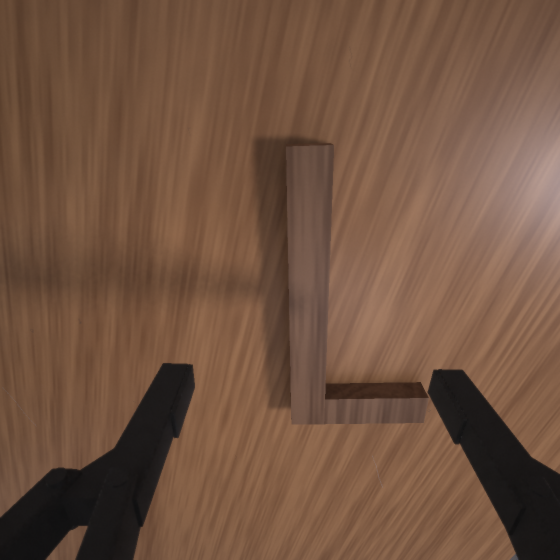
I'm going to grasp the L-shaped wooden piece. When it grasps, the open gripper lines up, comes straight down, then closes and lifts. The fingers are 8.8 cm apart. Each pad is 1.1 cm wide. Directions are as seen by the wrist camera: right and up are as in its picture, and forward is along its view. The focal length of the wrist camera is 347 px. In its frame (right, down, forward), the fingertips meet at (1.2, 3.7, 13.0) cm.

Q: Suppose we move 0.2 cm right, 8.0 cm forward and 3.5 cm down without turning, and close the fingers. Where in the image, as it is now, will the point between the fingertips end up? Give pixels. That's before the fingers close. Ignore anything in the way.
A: (303, 398)

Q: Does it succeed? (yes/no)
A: no
